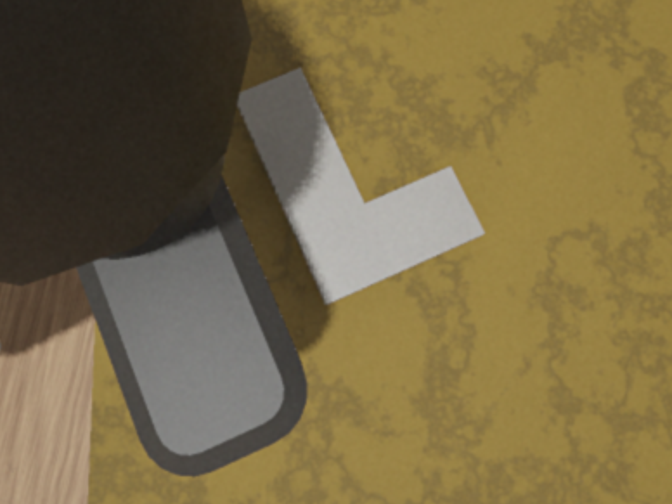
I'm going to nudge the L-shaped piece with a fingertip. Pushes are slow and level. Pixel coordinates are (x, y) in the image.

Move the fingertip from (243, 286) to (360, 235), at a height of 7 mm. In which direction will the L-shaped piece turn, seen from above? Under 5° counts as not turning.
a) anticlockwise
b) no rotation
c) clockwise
a
